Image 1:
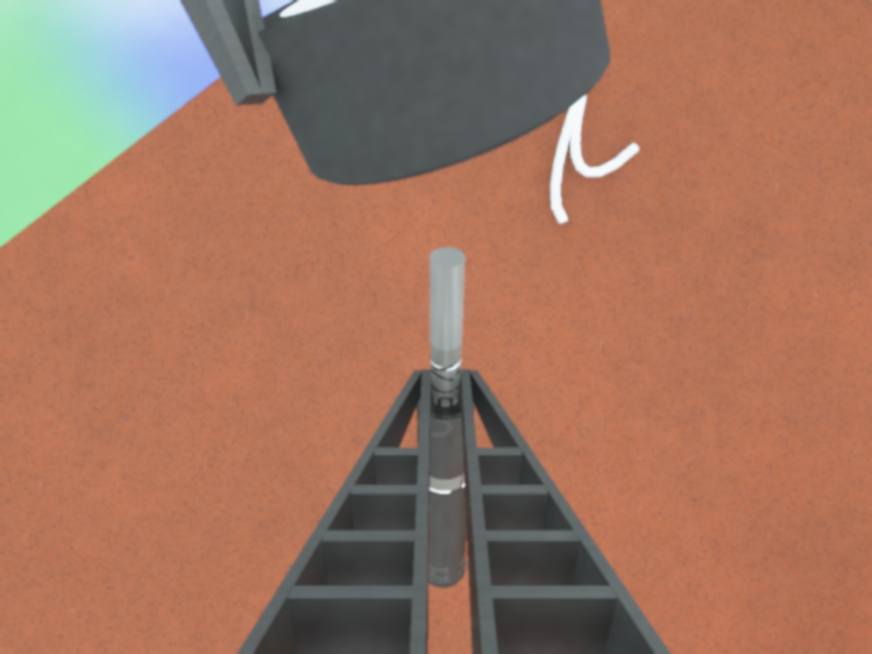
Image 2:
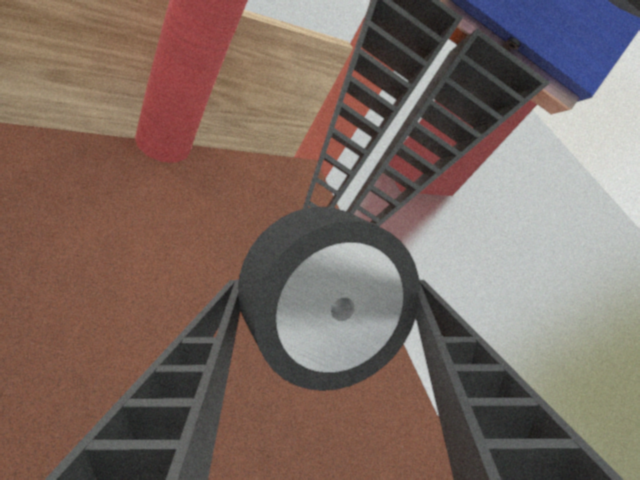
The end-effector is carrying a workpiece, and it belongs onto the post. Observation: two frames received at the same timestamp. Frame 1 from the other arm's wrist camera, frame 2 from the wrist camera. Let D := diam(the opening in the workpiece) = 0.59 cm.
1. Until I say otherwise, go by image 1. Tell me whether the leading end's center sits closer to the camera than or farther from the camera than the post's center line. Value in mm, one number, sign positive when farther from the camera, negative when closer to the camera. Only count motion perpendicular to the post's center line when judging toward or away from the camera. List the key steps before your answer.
Leading end at (453, 109), post at (447, 257)
Gap along the axis ≈ 24.4 mm
Pushed straight on, it lands at (450, 261)
Its miss has a component of 3.9 px closer to the camera
Scale that way ≈ 3.54 px/mm
Offset = 3.9 / 3.54 = 1.1 mm
Final answer: -1.1
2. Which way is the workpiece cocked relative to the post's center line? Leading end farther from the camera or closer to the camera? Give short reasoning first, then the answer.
If it were straight, the workpiece would be seen about 69° from end-on
It's seen about 74° from end-on
Its rear end leans 74 - 69 = 5° farther from the camera, so its leading end points closer to the camera
Final answer: Closer
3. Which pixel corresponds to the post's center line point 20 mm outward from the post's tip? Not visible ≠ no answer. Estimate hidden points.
(449, 137)
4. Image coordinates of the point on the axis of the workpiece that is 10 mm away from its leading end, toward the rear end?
(427, 33)
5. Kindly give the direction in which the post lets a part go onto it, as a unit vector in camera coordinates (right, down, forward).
[0.00, 0.76, 0.65]
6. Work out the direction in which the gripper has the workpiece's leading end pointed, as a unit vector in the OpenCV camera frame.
[0.34, 0.77, 0.54]
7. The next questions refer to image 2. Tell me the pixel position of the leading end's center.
(314, 282)
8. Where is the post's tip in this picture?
(304, 280)
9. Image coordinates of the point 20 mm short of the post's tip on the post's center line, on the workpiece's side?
(312, 285)
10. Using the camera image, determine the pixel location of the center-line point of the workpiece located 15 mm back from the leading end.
(337, 304)
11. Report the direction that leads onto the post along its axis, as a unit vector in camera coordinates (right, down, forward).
[-0.14, 0.01, 0.99]
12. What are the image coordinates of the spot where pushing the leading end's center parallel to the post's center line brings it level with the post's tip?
(305, 276)
